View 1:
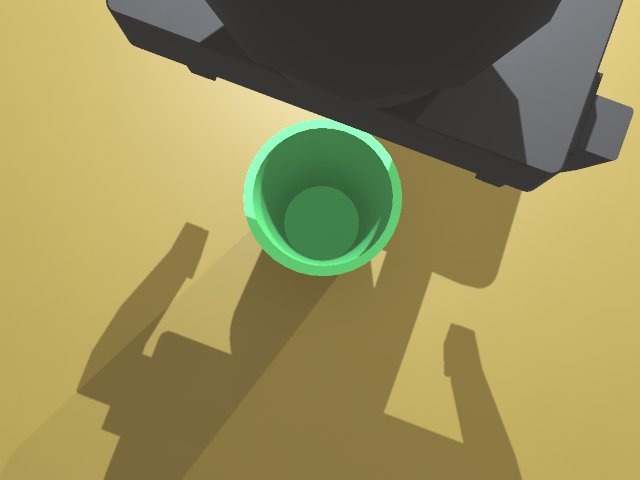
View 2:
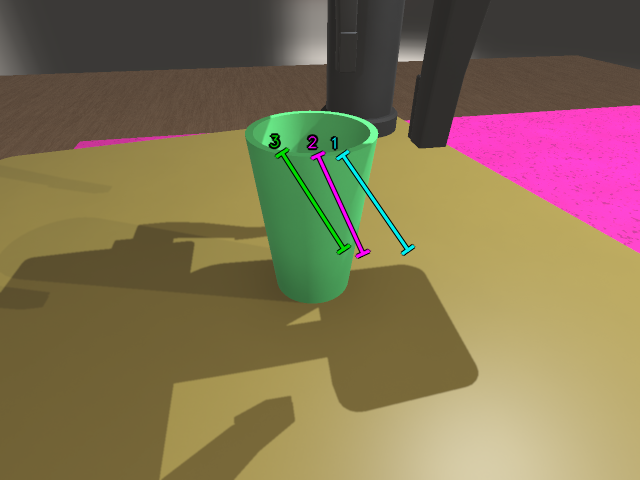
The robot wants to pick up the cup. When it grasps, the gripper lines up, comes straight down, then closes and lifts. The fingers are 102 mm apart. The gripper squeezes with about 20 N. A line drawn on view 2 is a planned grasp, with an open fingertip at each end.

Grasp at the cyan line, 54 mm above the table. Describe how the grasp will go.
It slips out as the fingers close.
